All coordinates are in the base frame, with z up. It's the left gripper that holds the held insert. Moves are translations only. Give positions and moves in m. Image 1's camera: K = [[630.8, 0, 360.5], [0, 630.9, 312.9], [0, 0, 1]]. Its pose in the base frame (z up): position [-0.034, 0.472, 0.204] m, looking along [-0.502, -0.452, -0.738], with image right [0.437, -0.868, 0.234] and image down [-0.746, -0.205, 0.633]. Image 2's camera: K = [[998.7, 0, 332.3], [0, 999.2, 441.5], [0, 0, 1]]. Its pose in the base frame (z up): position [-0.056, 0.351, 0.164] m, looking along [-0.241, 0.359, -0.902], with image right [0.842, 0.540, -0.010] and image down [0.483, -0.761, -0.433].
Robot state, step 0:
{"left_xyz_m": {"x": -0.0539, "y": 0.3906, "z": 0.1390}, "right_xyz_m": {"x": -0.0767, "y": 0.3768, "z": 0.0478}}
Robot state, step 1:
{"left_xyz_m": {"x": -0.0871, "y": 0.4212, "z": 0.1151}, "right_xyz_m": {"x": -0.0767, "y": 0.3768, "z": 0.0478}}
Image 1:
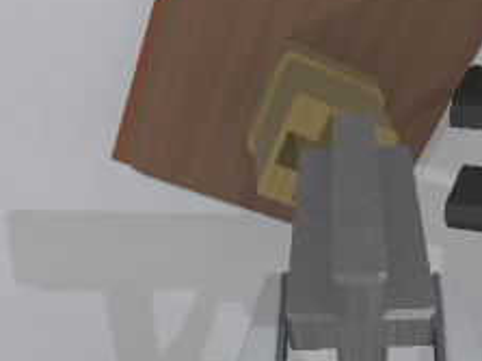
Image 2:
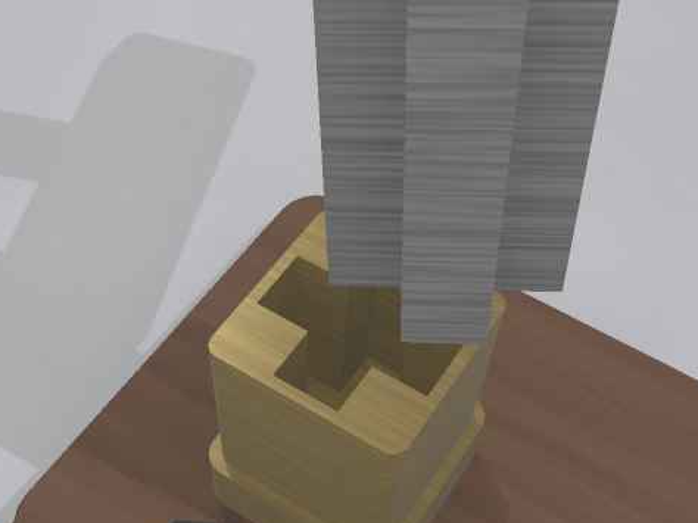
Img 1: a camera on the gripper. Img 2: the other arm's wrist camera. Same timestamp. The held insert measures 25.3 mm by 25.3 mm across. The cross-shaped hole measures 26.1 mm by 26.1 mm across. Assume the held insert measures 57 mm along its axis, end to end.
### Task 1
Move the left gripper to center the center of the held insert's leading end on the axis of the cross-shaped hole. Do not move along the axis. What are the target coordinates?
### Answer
{"x": -0.0972, "y": 0.4214, "z": 0.1151}
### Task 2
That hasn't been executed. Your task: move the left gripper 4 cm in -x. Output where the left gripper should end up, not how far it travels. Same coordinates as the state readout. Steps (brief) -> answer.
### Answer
Now at {"x": -0.0871, "y": 0.4212, "z": 0.1151}
Move by {"x": -0.0400, "y": 0.0000, "z": 0.0000}
x: -0.0871 - 0.0400 = -0.1271
y: 0.4212 + 0.0000 = 0.4212
z: 0.1151 + 0.0000 = 0.1151
Answer: {"x": -0.1271, "y": 0.4212, "z": 0.1151}
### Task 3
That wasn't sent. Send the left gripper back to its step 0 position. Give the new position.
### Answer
{"x": -0.0539, "y": 0.3906, "z": 0.1390}
